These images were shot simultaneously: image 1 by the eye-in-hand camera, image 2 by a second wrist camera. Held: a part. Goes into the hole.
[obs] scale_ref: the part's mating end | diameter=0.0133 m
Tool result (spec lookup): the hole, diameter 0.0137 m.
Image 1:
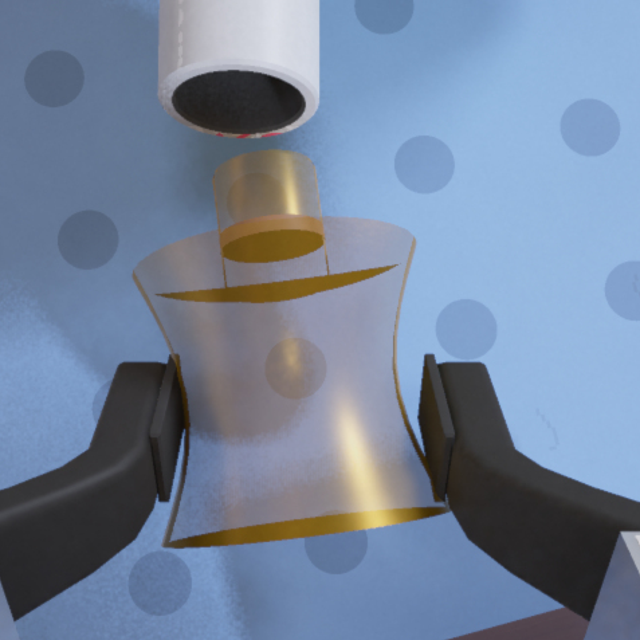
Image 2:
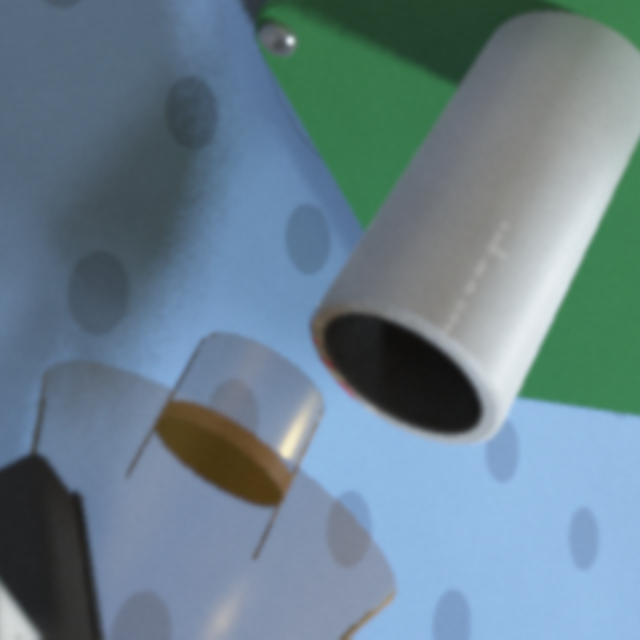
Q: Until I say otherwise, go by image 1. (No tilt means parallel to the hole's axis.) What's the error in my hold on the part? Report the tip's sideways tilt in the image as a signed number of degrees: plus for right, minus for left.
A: -7°
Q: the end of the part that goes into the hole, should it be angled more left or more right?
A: right
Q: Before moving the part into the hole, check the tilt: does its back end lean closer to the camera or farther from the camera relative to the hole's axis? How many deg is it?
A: 0°
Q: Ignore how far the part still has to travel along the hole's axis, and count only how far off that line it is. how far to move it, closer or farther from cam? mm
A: closer, 15.9 mm
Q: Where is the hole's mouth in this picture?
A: [239, 104]
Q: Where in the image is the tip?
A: [263, 171]
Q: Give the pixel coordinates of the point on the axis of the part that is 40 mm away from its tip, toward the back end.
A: [302, 481]
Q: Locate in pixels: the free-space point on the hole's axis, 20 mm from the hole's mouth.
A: [237, 286]
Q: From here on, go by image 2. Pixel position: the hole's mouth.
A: [399, 374]
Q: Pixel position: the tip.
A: [262, 374]
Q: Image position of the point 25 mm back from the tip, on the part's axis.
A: [141, 610]
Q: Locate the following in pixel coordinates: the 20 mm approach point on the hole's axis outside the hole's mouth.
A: [291, 564]
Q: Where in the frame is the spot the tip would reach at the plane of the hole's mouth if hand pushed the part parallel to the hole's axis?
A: [266, 367]
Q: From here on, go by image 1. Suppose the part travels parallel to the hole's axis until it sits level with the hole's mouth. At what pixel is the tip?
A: [263, 164]
